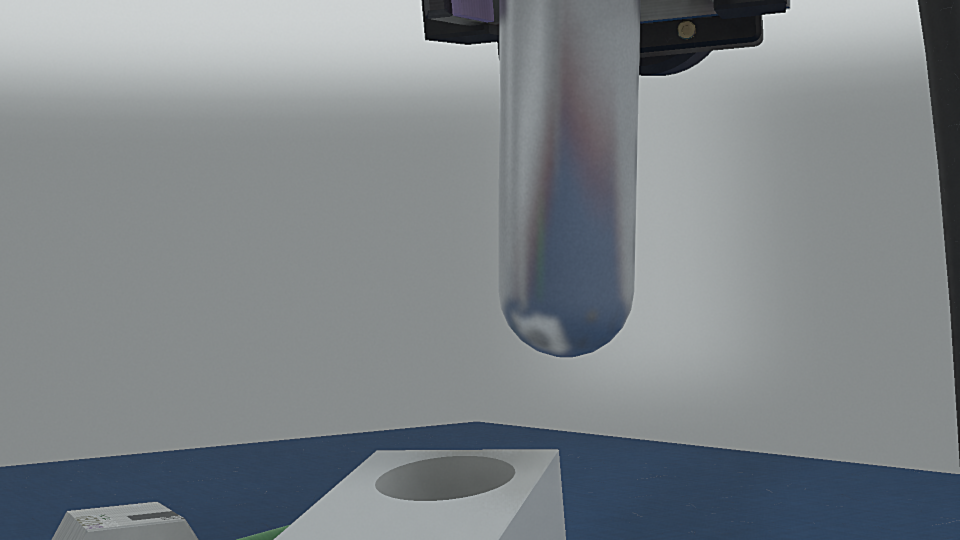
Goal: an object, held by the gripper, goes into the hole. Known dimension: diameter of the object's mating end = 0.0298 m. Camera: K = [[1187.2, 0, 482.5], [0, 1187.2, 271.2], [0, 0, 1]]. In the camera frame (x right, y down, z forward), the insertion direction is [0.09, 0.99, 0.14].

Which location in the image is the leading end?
(565, 354)
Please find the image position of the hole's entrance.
(445, 477)
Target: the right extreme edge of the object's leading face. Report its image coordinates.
(578, 354)
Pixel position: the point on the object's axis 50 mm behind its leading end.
(568, 127)
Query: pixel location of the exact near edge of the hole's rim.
(443, 500)
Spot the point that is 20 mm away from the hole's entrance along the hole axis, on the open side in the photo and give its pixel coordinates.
(437, 390)
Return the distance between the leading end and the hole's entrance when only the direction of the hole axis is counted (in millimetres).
25.5 mm
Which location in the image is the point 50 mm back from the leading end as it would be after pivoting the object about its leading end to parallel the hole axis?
(547, 127)
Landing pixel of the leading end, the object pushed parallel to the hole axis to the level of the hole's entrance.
(574, 465)
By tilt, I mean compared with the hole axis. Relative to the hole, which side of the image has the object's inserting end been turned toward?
Left
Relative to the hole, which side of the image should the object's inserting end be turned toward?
Right
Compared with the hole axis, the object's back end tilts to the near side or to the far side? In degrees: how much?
0°
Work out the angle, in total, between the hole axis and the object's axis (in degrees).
5°
